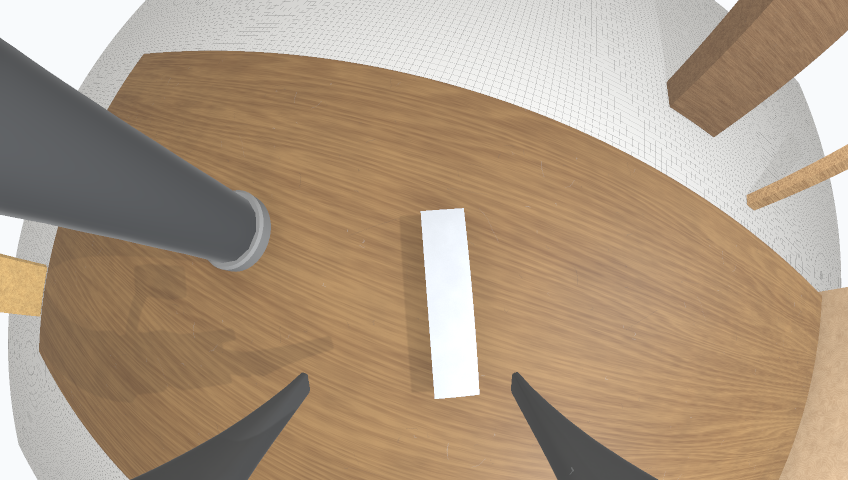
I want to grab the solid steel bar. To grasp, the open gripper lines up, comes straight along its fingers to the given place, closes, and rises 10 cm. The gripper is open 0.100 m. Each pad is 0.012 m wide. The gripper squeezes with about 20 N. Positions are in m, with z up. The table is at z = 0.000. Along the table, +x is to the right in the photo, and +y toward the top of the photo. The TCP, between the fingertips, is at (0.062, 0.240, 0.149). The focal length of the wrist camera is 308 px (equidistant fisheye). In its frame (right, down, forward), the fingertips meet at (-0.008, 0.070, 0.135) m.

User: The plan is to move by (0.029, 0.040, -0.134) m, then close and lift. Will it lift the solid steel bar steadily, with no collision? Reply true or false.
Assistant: true

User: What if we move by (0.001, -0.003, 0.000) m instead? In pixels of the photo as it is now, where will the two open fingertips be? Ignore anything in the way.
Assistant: (310, 387) and (513, 386)

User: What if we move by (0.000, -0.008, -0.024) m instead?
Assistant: (324, 385) and (500, 385)

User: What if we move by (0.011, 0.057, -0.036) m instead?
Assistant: (348, 277) and (512, 273)

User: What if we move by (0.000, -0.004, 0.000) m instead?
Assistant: (309, 389) and (511, 389)
